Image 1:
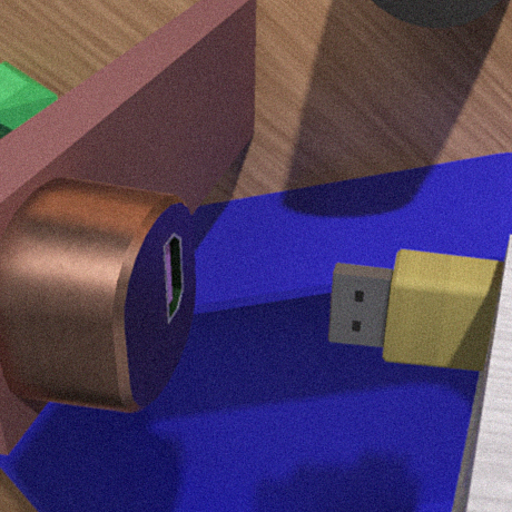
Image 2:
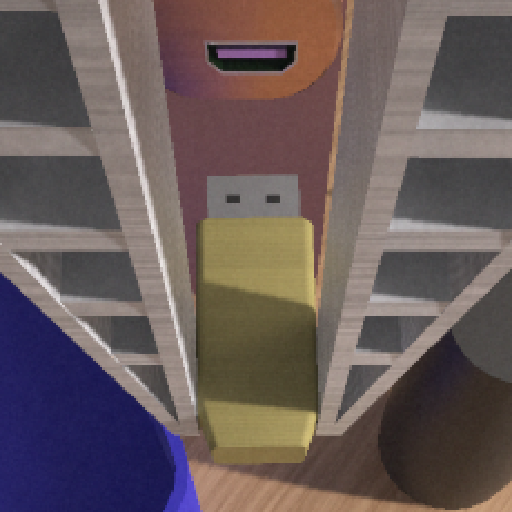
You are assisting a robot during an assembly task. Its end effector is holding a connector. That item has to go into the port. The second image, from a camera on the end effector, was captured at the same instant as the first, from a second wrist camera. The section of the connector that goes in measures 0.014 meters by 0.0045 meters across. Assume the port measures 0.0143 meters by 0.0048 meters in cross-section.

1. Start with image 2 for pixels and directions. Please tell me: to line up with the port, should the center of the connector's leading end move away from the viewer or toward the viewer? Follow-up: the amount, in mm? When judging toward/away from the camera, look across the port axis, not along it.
Toward, 0.2 mm

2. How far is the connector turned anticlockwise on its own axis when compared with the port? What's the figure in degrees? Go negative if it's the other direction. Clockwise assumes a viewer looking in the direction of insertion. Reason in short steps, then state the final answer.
Across its tip, its midline runs from (208, 184) to (297, 184)
Matched to the port, that would run from (208, 185) to (297, 183)
So it's rolled about 0°
Answer: 0

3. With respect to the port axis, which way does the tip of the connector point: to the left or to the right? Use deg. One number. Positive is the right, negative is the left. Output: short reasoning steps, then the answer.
Tip at (252, 184)
30 mm back along its center line: (257, 362)
If it were straight, that would be at (254, 356)
The difference has a component of 2.6 px to the right
At about 6.74 px/mm, that's 2.6 / 6.74 = 0.4 mm
Its rear end leans asin(0.4 / 30) = 1° that way, so its tip points to the left
Answer: -1

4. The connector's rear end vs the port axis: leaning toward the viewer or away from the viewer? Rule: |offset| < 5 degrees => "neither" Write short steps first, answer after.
If it were straight, the connector would be seen about 48° from end-on
It's seen about 51° from end-on
Its rear end leans 51 - 48 = 3° away from the viewer, so its tip points toward the viewer
Answer: neither

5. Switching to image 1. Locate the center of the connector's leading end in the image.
(332, 299)

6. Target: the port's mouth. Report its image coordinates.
(174, 274)

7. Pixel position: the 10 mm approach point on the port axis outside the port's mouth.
(239, 285)

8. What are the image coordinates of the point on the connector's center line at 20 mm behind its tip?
(457, 312)

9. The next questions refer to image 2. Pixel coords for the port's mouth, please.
(251, 57)

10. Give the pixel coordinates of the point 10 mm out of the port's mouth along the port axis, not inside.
(252, 107)

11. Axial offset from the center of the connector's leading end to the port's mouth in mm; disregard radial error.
24.5 mm

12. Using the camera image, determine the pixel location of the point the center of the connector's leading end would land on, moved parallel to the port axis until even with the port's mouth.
(251, 58)

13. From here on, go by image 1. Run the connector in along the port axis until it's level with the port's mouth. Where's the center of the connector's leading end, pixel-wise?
(174, 274)
